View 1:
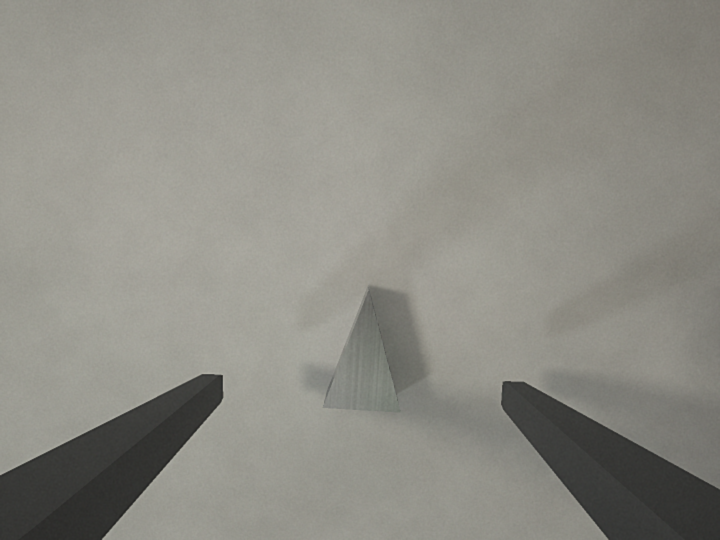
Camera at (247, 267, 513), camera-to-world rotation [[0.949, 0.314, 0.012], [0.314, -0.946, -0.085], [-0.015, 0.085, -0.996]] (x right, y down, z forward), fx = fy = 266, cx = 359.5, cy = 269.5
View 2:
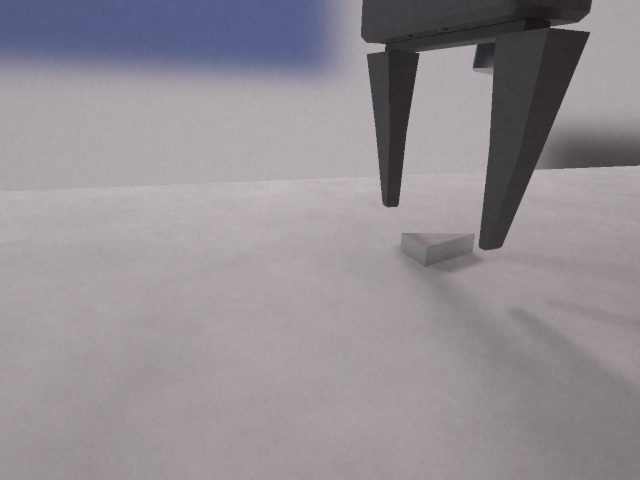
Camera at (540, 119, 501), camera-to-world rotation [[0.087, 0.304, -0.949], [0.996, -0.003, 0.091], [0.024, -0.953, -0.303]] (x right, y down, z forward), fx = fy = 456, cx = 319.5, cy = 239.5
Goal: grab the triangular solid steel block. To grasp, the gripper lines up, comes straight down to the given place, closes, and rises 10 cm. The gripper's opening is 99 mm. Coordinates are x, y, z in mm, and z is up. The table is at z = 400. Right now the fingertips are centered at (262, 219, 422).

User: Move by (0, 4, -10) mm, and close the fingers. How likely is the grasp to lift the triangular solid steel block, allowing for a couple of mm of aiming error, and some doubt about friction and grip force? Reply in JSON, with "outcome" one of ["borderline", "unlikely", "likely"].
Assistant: {"outcome": "borderline"}

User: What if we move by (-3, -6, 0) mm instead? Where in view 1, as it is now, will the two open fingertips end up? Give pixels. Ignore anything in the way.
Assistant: (211, 398) and (488, 405)

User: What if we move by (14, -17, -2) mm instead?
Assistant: (249, 437) and (517, 444)

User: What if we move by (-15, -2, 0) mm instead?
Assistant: (181, 379) and (459, 385)

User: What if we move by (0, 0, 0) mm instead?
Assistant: (224, 386) and (502, 393)
